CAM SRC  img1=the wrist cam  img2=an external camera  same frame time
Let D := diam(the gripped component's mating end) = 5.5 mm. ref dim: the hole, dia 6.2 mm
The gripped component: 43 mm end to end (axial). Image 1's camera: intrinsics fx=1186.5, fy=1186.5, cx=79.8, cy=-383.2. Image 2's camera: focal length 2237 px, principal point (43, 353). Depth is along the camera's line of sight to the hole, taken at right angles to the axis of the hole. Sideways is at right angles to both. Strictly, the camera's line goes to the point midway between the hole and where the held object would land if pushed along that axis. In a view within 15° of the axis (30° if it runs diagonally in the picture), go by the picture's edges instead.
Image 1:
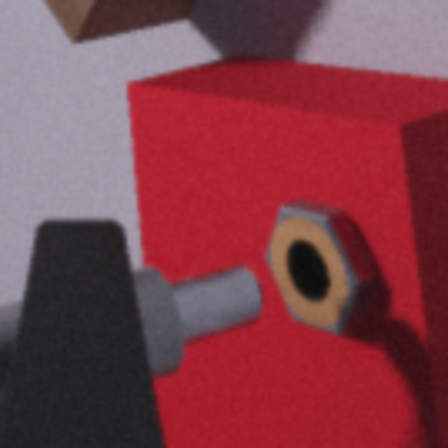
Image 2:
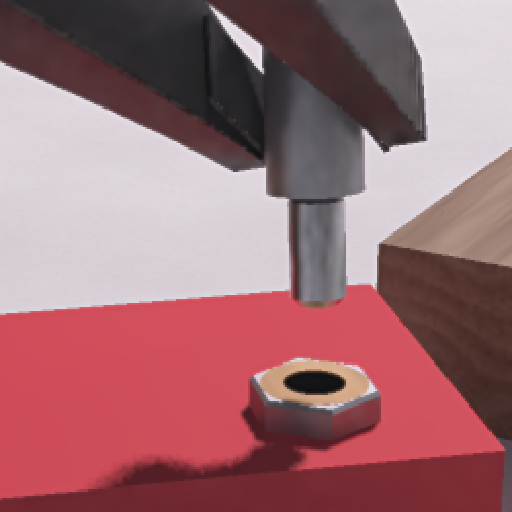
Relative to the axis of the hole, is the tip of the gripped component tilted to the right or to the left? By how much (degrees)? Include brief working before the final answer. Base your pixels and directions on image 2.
Tip at (318, 304)
10 mm back along its center line: (315, 201)
If it were straight, that would be at (321, 206)
The difference has a component of 5.3 px to the left
At about 10.58 px/mm, that's 5.3 / 10.58 = 0.5 mm
Its rear end leans asin(0.5 / 10) = 3° that way, so its tip points to the right
So: Right, 3 deg
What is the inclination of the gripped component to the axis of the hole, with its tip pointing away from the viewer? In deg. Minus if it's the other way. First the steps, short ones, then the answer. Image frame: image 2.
If it were straight, the gripped component would be seen about 68° from end-on
It's seen about 79° from end-on
Its rear end leans 79 - 68 = 11° away from the viewer, so its tip points toward the viewer
So: -11
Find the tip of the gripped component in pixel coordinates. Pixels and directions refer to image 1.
(252, 291)
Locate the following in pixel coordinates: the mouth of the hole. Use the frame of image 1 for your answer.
(308, 270)
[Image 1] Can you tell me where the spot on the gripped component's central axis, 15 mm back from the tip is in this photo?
(122, 329)
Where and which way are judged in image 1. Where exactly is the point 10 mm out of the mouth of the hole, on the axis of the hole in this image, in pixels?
(241, 299)
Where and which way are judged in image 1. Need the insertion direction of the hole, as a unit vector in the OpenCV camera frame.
[0.79, 0.05, 0.61]
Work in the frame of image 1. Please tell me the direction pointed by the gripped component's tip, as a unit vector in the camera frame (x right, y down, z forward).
[0.89, 0.01, 0.45]
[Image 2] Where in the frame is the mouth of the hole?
(314, 382)
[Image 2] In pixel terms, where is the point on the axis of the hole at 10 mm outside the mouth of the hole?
(316, 288)
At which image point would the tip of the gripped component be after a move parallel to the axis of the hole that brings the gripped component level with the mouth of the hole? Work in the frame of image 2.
(316, 382)
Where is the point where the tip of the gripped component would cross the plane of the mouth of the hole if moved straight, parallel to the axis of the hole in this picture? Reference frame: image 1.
(307, 268)
